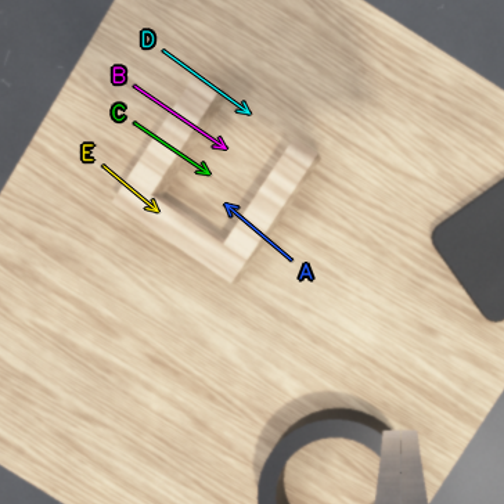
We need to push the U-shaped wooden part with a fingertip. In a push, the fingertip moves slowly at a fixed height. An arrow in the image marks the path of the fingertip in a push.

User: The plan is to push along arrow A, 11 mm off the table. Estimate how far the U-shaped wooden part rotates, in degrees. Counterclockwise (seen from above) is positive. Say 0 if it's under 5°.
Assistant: 0
